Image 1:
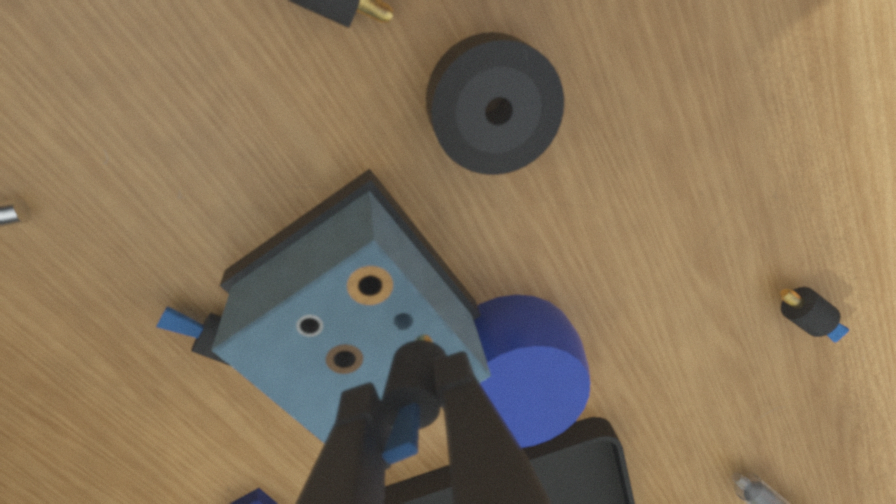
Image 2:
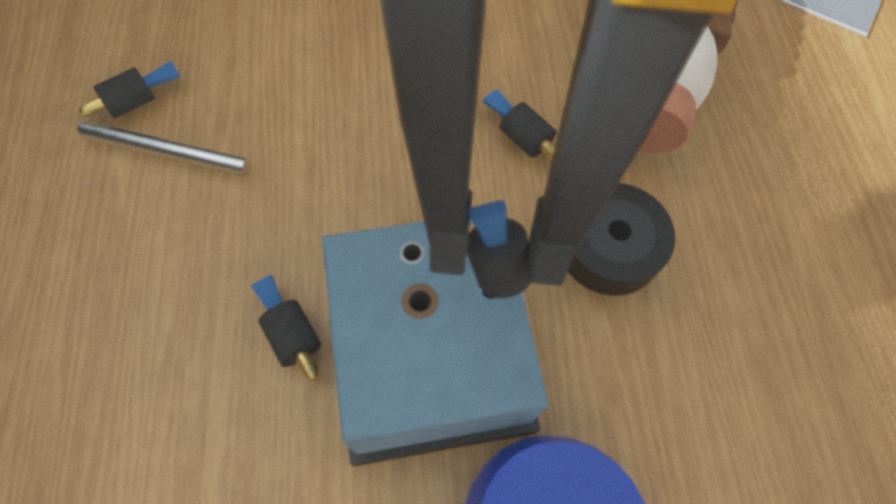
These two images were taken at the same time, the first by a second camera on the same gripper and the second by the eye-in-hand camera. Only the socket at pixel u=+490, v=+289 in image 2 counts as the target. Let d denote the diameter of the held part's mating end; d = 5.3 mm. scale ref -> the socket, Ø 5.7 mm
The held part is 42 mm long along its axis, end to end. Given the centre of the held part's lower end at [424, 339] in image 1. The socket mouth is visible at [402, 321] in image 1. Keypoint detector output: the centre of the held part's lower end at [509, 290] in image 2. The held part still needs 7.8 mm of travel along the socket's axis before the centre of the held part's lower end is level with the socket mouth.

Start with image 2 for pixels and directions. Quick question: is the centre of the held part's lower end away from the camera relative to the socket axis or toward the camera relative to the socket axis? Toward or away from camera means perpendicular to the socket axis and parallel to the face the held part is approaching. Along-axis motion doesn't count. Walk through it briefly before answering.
Image 2: tip at [509, 290], socket at [490, 289]
Image 1: tip at [424, 339], socket at [402, 321]
Let g be the gap along the axis, d the offset away from image 2's camera, and s the offset to the right in image 2
s ≈ 5.3 mm
In image 2 it looks 1.0 mm out along the axis: 0.36 g + 0.93 d - 0.04 s = 1.0
In image 1 it looks 5.8 mm out along the axis: 0.58 g - 0.81 d - 0.02 s = 5.8
Solving: g = 7.8 mm, d = -1.7 mm
=> toward

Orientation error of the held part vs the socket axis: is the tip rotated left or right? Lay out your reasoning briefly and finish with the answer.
Tip at [509, 290]
30 mm back along its center line: [495, 237]
If it were straight, that would be at [523, 247]
The difference has a component of 30.5 px left
At about 4.16 px/mm, that's 30.5 / 4.16 = 7.3 mm
Its rear end leans asin(7.3 / 30) = 14° that way, so its tip points right
=> right

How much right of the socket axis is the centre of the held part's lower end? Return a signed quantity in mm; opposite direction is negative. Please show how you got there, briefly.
Tip at [509, 290], socket at [490, 289]
Gap along the axis ≈ 7.8 mm
Pushed straight in, it lands at [506, 299]
Its miss has a component of 17.8 px right
Scale that way ≈ 3.37 px/mm
Offset = 17.8 / 3.37 = 5.3 mm
=> 5.3

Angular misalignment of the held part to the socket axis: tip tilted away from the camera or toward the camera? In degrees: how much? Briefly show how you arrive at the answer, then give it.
Tip at [509, 290]
30 mm back along its center line: [495, 237]
If it were straight, that would be at [523, 247]
The difference has a component of 3.7 px away from the camera
At about 3.74 px/mm, that's 3.7 / 3.74 = 1.0 mm
Its rear end leans asin(1.0 / 30) = 2° that way, so its tip points toward the camera
=> toward, 2°
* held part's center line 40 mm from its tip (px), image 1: [401, 446]
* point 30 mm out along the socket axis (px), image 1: [413, 391]
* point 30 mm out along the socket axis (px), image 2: [500, 248]
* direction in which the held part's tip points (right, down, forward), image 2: [0.20, 0.49, 0.85]
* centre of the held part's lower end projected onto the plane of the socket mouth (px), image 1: [421, 323]
